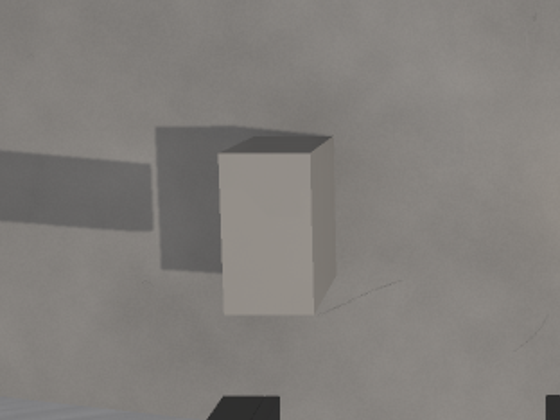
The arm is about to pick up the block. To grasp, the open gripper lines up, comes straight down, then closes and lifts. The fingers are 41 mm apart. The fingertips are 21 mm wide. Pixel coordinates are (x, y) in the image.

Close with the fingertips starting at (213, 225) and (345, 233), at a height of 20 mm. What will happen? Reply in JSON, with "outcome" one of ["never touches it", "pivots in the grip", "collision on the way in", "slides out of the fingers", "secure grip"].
{"outcome": "secure grip"}
